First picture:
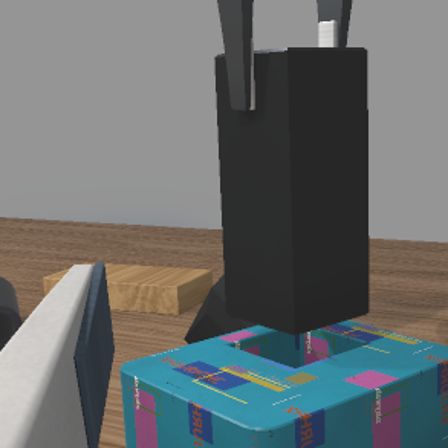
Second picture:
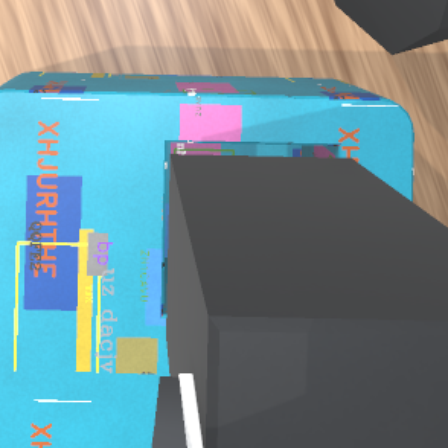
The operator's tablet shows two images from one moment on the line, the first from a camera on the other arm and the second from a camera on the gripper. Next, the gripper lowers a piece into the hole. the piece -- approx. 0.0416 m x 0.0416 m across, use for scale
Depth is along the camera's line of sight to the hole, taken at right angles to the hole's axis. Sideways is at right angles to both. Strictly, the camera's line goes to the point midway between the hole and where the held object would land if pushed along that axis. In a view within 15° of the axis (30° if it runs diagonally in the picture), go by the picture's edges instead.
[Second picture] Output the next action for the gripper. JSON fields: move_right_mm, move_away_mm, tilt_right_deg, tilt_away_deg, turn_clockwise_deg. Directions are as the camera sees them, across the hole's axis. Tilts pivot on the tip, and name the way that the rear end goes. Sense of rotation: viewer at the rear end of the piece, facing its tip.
{"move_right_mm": 0.1, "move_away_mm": -0.2, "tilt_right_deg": 0, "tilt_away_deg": 0, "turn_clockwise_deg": 0}
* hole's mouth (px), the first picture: (297, 343)
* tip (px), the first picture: (297, 315)
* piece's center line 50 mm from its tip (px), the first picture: (293, 195)
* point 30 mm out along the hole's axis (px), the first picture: (295, 273)
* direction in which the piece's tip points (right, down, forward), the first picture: [0.04, 0.98, 0.21]
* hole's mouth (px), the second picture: (251, 231)
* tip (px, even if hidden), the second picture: (258, 245)
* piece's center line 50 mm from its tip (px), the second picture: (299, 326)
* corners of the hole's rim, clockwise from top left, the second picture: (167, 142), (339, 146), (336, 319), (163, 315)
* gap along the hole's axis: 12.0 mm
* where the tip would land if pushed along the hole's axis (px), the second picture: (251, 231)
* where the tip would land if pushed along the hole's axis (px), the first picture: (297, 343)

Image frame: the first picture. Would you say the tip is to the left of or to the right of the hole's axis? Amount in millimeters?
right, 0.2 mm
